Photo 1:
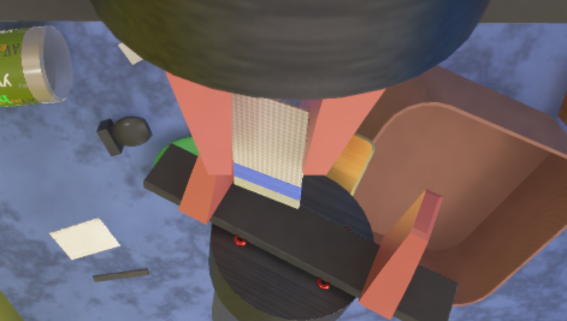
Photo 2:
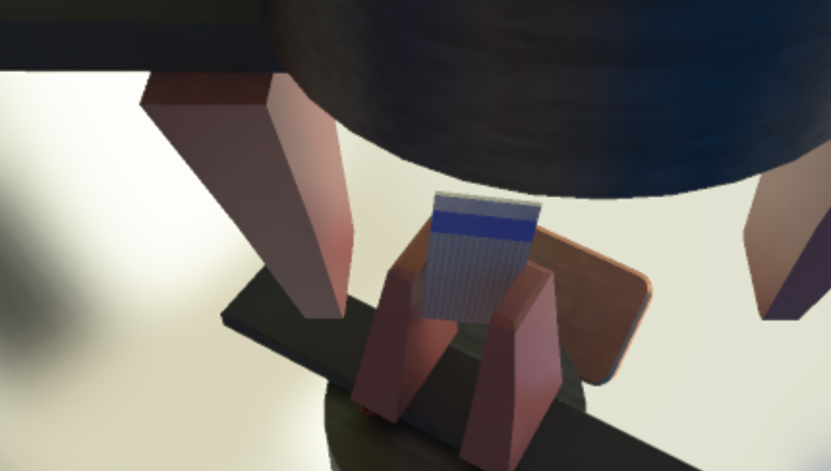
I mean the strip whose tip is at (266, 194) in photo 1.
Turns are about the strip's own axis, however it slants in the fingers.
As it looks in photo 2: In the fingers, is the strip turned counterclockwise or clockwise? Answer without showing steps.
Counterclockwise
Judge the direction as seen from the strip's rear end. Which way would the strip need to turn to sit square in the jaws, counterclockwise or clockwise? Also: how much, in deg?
26° counterclockwise
